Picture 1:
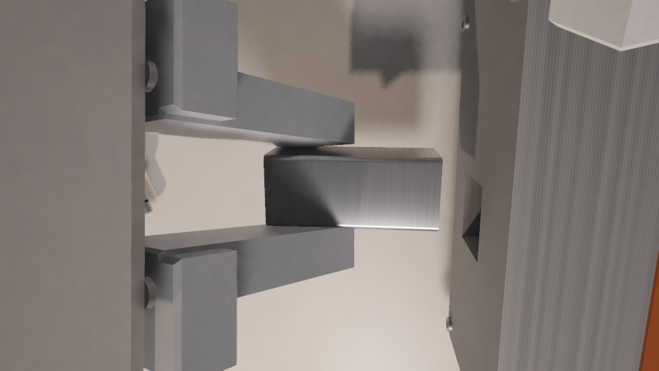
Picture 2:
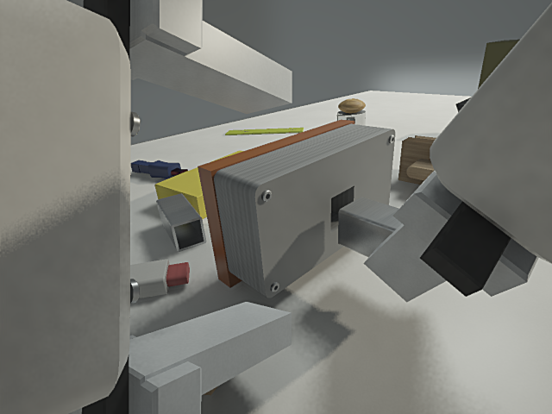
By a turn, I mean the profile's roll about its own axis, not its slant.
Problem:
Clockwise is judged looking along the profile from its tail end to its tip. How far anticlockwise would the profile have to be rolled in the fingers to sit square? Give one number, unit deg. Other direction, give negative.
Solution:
13
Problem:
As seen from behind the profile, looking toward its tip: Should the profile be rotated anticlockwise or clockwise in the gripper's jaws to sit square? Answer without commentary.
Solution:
anticlockwise
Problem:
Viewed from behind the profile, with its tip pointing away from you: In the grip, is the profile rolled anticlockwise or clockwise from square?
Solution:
clockwise
